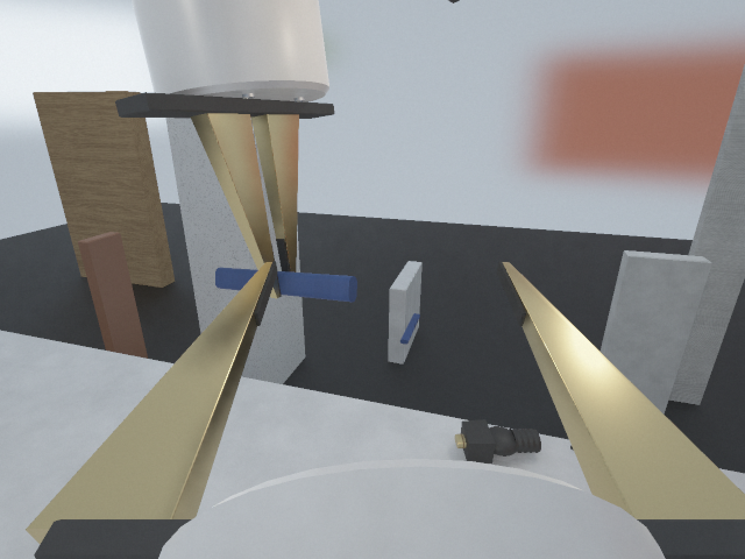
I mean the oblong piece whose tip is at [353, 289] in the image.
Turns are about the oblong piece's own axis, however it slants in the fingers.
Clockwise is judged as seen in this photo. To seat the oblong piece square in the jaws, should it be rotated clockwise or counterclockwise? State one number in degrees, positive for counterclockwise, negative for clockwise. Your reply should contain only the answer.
15
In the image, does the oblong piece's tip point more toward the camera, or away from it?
toward
